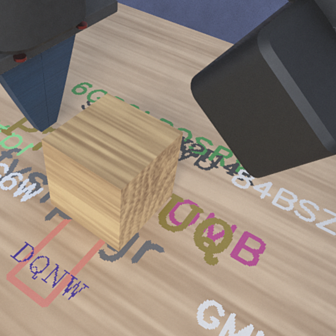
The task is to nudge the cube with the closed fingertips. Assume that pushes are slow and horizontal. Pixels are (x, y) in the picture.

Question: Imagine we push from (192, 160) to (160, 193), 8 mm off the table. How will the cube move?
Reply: It slides, and turns clockwise by about 40° (seen from above).
